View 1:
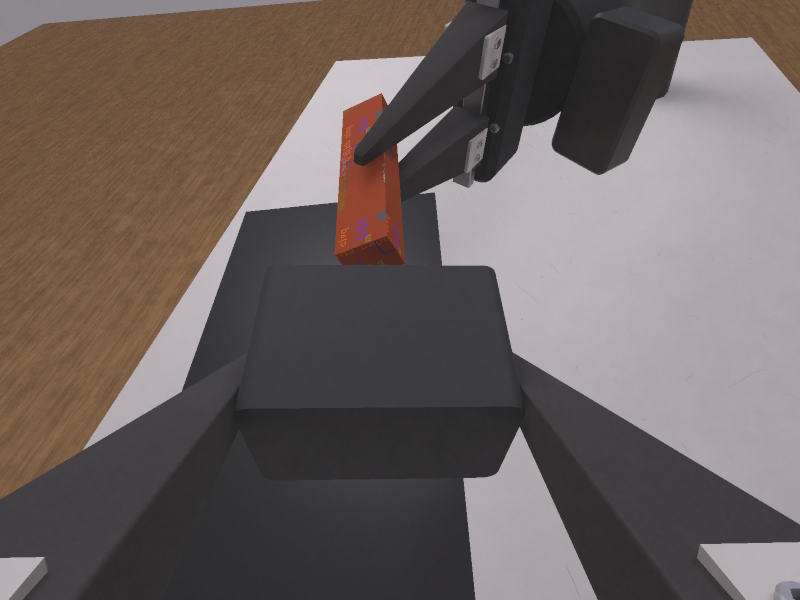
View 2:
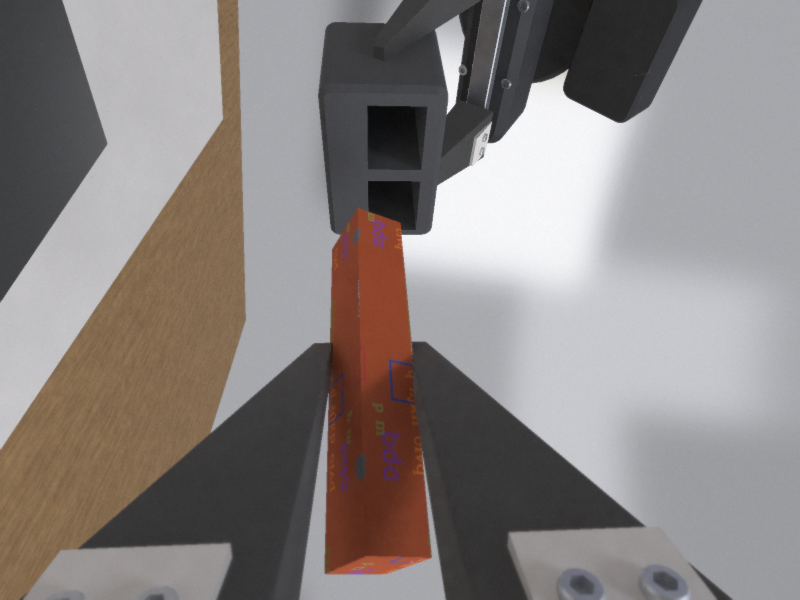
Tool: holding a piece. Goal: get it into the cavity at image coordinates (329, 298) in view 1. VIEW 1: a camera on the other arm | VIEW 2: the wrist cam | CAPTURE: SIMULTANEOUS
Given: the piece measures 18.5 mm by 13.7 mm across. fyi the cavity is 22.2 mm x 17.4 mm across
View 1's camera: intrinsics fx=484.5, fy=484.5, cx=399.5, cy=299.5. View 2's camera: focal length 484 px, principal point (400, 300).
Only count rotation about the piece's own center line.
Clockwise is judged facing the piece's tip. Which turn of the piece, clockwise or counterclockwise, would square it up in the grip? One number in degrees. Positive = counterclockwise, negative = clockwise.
-26
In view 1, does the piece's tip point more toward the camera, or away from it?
toward
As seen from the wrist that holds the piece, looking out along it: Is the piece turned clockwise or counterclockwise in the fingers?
clockwise
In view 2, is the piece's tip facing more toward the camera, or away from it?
away
